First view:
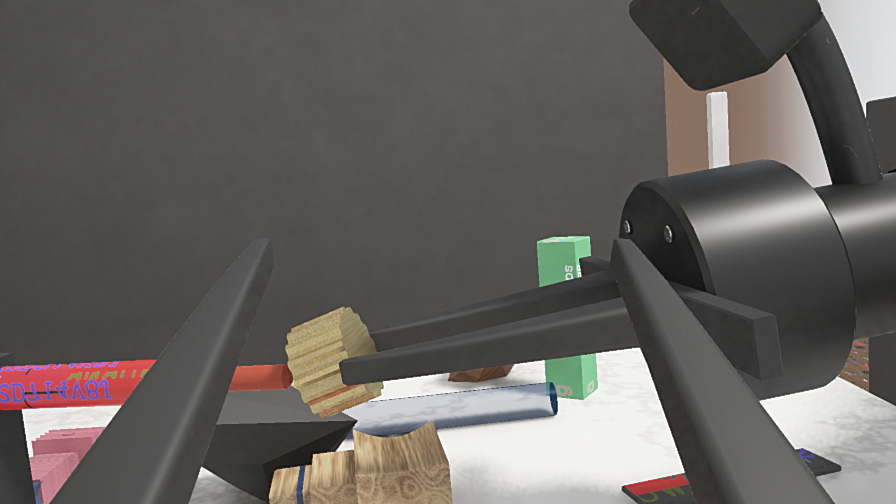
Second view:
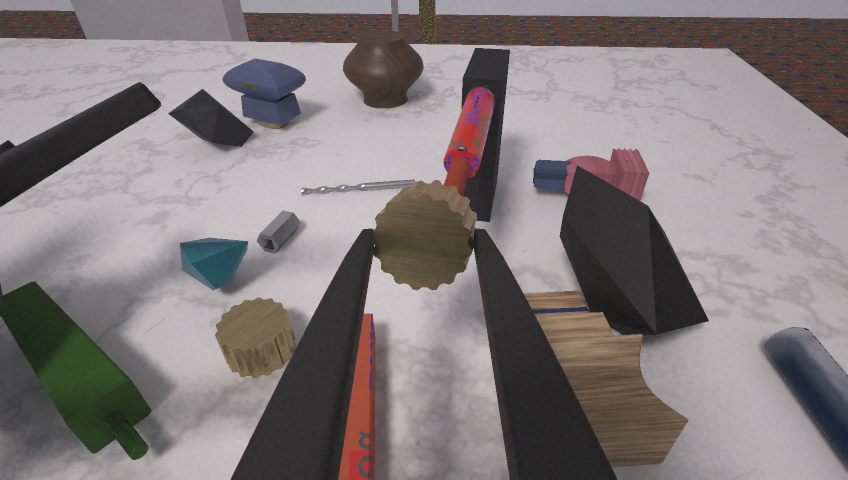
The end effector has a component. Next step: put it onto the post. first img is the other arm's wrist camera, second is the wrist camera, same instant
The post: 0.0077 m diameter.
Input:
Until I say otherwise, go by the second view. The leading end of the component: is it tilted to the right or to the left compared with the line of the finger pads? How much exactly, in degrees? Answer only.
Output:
right, 11.5 deg
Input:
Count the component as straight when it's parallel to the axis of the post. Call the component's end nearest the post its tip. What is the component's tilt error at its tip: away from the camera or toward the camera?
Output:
The tip is off by 18.7° away from the camera.
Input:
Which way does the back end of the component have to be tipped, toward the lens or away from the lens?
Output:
Away from the lens
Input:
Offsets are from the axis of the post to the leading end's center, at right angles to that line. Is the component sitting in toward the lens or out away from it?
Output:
in
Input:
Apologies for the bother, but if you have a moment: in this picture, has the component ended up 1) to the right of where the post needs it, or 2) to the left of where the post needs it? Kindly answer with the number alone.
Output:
2
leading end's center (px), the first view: [311, 372]
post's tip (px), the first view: [291, 376]
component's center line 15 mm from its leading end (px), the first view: [354, 354]
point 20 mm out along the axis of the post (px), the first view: [353, 373]
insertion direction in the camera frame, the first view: [-0.99, 0.06, 0.14]
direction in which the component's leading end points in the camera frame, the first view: [-0.91, 0.39, 0.16]
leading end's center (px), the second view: [431, 225]
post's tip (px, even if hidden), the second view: [444, 217]
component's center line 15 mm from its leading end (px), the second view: [422, 240]
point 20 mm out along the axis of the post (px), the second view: [432, 256]
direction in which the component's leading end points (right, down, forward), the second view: [0.20, -0.32, 0.93]
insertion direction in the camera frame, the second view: [0.21, -0.61, 0.76]
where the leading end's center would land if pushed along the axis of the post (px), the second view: [436, 211]
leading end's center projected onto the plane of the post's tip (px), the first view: [287, 373]
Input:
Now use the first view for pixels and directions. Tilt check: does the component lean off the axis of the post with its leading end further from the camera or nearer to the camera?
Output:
further
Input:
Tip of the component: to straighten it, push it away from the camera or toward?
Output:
Toward
